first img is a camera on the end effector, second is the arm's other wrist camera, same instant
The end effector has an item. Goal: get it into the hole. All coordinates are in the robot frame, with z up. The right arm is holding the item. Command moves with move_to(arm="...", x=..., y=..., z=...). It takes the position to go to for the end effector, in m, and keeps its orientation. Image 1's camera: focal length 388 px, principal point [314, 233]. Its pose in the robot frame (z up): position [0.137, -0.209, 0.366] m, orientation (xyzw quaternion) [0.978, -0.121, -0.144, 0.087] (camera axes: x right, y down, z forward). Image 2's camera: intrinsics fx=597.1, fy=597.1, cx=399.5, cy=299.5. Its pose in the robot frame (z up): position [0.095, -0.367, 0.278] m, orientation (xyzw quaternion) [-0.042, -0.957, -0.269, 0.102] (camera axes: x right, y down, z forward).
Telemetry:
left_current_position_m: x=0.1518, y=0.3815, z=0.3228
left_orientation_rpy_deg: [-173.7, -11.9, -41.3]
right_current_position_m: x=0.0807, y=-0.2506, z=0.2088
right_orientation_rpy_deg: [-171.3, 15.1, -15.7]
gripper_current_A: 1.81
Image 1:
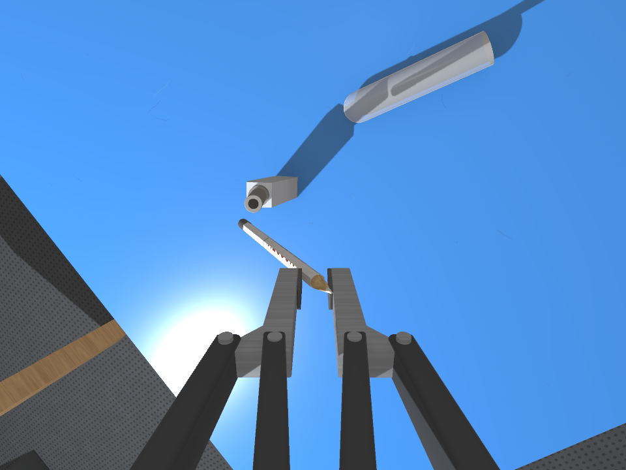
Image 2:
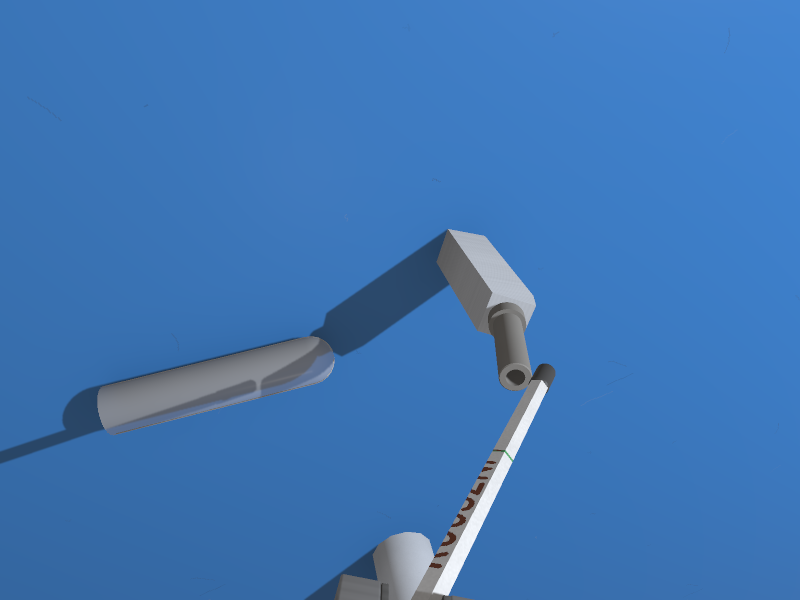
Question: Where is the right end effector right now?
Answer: x=0.0807, y=-0.2506, z=0.2088
